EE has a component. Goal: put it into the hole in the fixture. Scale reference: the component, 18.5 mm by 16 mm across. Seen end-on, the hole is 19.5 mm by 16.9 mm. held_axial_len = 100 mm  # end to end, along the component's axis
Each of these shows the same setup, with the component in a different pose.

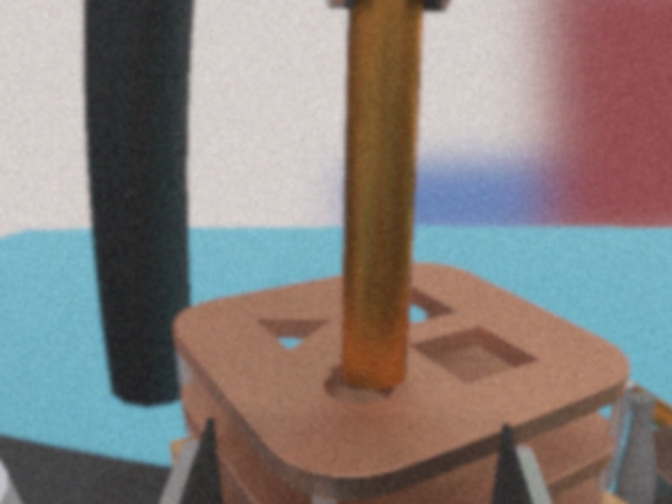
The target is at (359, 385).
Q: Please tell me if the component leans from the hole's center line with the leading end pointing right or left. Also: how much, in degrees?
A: 0°
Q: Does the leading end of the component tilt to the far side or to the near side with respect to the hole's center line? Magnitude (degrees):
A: 0°

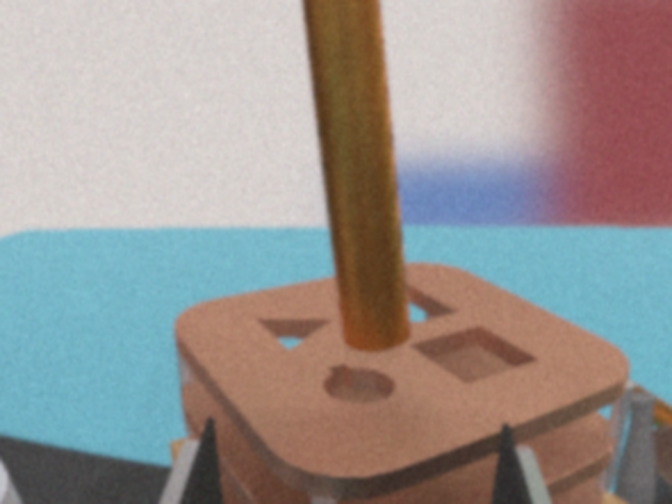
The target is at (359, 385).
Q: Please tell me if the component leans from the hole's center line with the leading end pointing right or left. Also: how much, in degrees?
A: right, 7°
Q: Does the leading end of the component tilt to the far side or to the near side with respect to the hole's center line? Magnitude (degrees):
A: far side, 2°

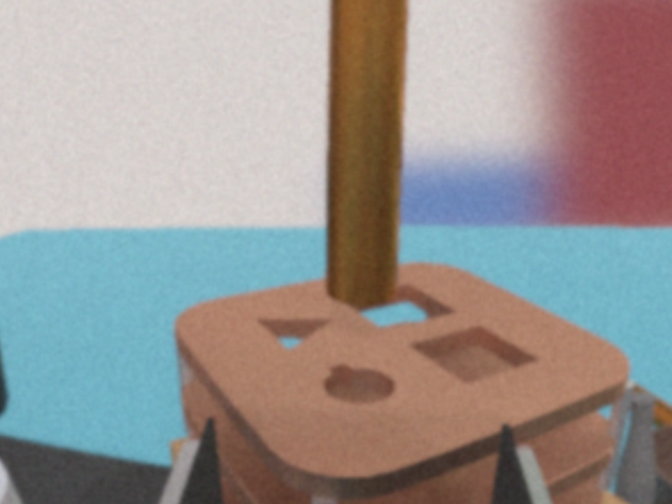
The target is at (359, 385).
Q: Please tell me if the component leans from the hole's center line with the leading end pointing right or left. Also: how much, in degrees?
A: 0°
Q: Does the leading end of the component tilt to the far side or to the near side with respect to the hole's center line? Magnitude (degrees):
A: 0°

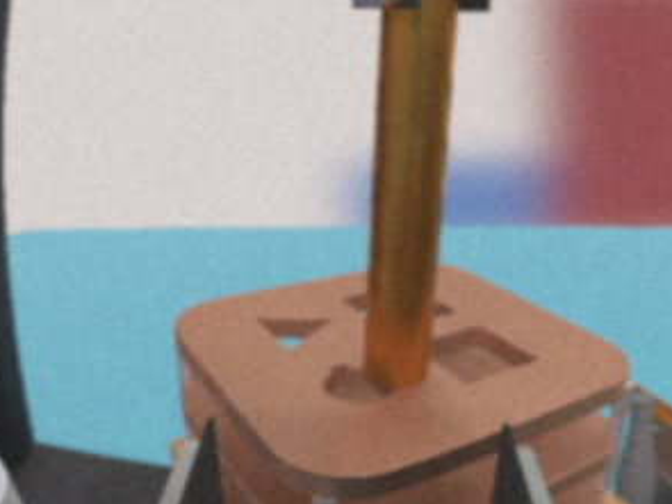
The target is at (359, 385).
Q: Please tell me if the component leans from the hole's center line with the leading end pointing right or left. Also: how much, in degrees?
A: left, 1°
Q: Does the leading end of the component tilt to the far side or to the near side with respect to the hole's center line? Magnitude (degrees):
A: far side, 3°

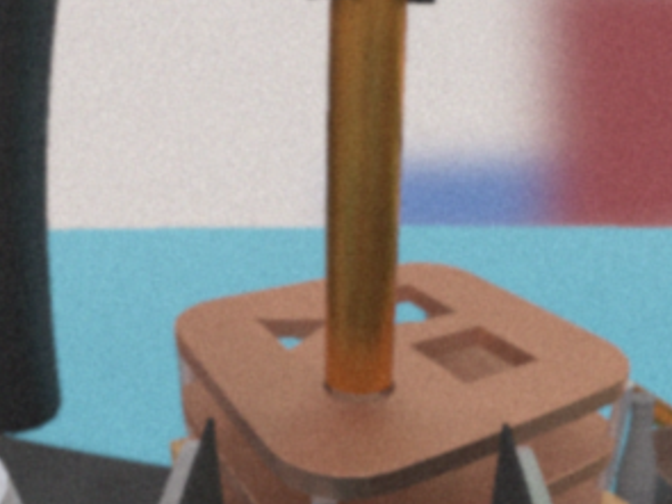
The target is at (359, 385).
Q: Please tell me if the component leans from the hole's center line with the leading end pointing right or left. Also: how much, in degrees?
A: 0°
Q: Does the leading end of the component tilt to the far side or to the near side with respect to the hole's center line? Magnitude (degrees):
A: 0°

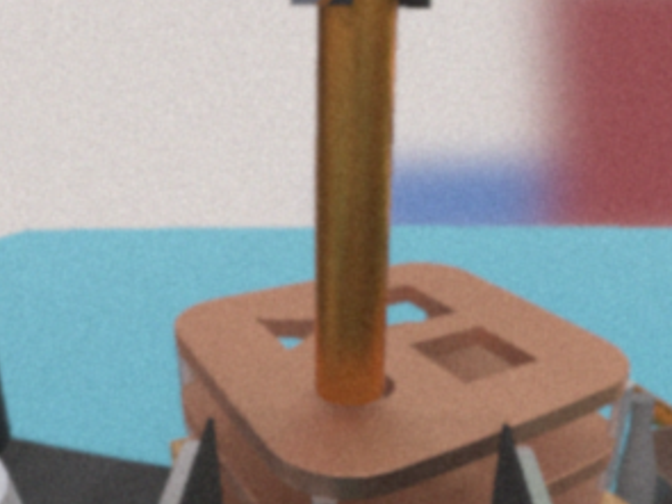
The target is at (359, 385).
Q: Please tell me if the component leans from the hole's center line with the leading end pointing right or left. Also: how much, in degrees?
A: 0°
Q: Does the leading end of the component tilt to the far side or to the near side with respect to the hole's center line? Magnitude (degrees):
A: 0°

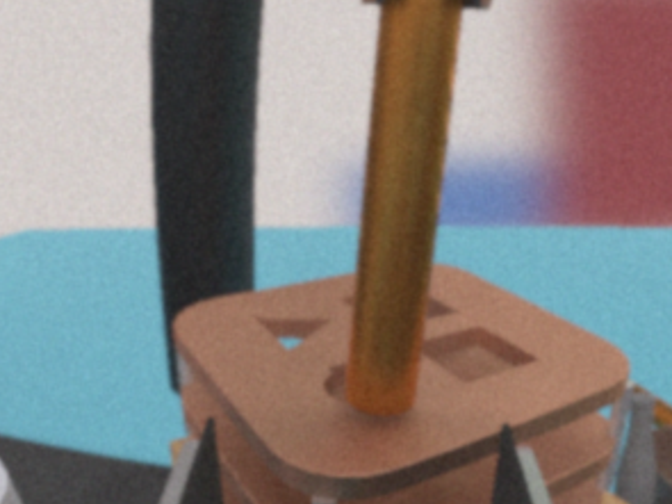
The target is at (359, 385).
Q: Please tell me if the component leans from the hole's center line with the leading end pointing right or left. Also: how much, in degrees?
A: left, 4°
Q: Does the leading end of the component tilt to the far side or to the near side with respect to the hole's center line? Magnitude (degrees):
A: near side, 1°

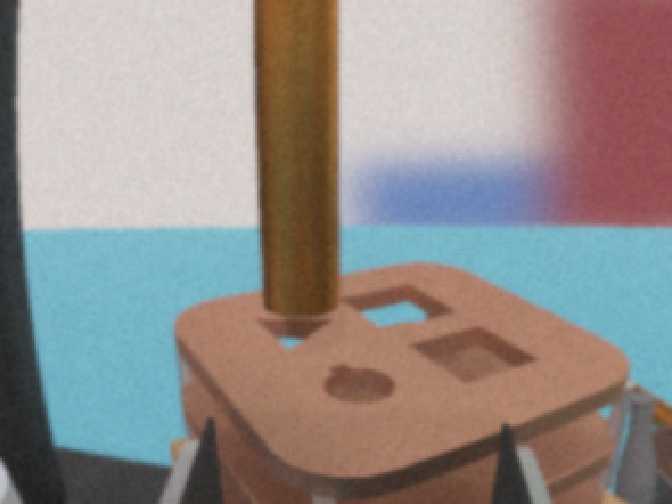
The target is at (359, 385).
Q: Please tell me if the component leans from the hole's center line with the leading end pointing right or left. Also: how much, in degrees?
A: right, 1°
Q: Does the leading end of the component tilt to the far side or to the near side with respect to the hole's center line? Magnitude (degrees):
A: far side, 1°
